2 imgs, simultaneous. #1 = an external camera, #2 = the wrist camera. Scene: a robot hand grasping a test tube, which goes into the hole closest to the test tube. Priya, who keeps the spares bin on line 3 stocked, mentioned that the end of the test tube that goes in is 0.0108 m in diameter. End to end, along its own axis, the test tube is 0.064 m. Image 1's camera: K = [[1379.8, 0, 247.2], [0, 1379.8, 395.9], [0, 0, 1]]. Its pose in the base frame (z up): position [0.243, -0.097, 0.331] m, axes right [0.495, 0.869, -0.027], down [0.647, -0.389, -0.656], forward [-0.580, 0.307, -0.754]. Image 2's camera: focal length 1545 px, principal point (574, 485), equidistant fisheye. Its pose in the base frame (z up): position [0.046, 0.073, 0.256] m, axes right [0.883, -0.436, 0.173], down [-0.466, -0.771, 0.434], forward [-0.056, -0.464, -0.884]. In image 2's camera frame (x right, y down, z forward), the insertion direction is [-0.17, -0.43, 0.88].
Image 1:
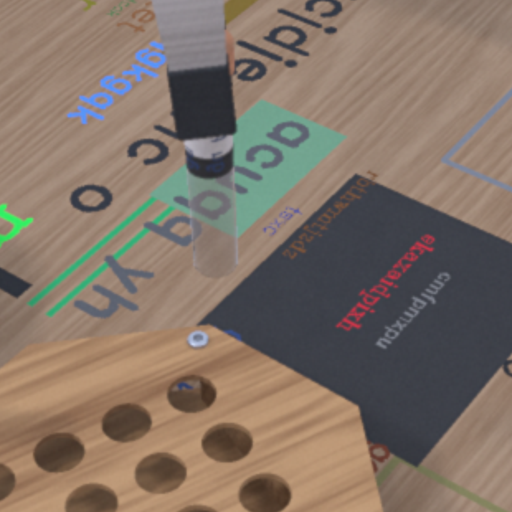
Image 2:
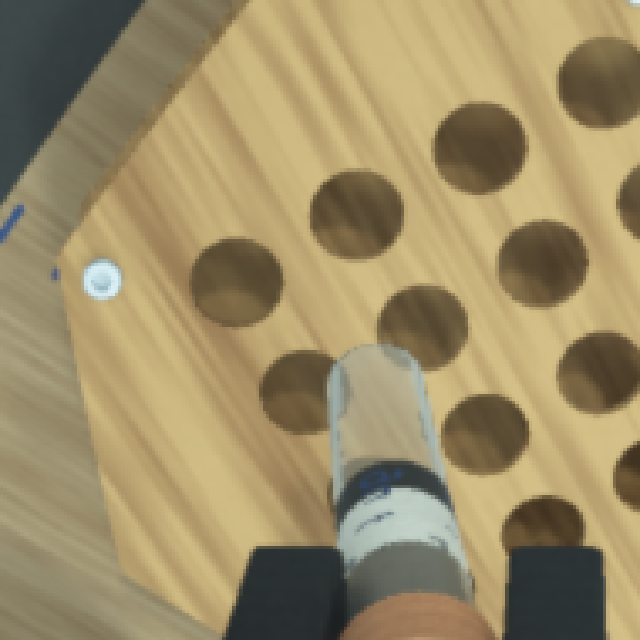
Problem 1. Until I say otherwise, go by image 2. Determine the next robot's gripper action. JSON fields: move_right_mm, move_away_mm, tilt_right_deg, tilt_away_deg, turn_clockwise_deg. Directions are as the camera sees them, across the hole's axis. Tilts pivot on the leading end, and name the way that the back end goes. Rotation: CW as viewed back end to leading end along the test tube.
{"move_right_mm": 0.8, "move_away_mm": -0.1, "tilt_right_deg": 0, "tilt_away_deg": 0, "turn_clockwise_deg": 0}
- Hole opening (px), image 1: (227, 442)
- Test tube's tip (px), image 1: (216, 264)
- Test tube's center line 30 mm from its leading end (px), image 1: (210, 168)
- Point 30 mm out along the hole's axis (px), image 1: (223, 370)
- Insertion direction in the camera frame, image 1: [0.03, 0.66, 0.75]
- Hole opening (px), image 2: (356, 215)
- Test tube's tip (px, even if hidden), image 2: (375, 385)
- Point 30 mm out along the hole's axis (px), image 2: (366, 277)
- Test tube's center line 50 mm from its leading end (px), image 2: (410, 617)
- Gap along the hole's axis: 68.0 mm
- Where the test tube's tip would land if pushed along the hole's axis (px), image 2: (351, 217)
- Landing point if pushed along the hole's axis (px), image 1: (226, 440)
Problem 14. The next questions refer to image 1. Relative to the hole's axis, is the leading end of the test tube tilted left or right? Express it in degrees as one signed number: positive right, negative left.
0
